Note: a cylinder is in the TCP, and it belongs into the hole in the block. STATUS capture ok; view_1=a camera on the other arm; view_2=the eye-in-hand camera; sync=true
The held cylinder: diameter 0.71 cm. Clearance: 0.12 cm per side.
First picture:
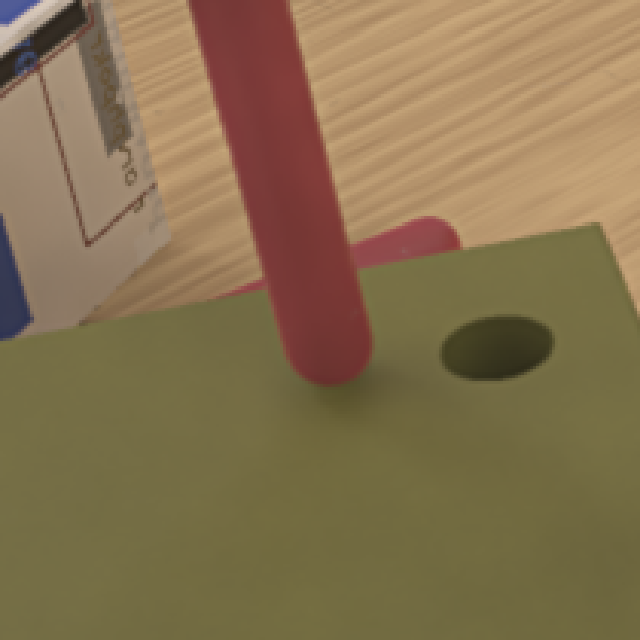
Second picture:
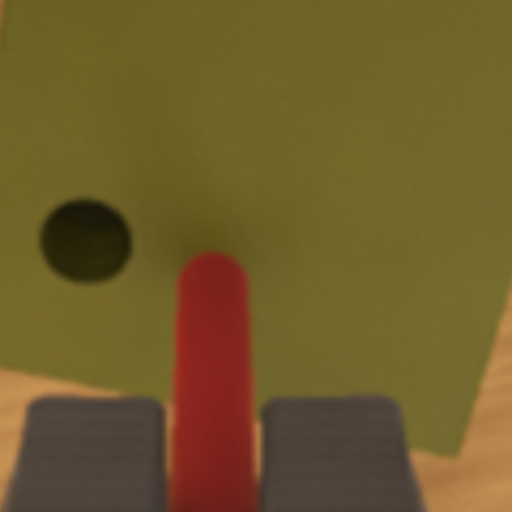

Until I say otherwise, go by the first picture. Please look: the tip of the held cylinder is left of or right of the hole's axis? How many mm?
13.0 mm left

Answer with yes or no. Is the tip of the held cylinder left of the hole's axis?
Yes

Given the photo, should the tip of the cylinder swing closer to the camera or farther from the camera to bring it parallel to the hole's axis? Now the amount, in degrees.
1 degree farther

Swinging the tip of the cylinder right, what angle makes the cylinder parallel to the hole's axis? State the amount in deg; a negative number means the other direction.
-2

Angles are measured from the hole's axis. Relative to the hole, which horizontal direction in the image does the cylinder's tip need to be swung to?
Left
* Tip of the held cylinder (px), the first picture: [337, 377]
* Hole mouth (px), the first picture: [497, 347]
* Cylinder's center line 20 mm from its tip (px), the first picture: [282, 166]
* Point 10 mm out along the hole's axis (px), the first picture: [480, 246]
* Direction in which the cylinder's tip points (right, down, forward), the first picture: [0.07, 0.81, 0.59]
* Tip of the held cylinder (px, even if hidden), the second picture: [213, 271]
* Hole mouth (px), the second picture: [85, 242]
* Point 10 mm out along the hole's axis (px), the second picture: [75, 285]
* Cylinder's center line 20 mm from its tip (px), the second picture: [213, 373]
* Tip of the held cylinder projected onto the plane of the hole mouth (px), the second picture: [213, 271]
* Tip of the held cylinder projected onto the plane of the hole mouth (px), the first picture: [338, 379]

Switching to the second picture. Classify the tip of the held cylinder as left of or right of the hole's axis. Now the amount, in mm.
13.0 mm right

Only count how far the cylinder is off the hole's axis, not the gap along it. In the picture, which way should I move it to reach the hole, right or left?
left

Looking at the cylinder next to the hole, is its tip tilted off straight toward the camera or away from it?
Its tip is tilted off toward the camera.

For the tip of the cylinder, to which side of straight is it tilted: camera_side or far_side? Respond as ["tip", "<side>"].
["tip", "camera_side"]
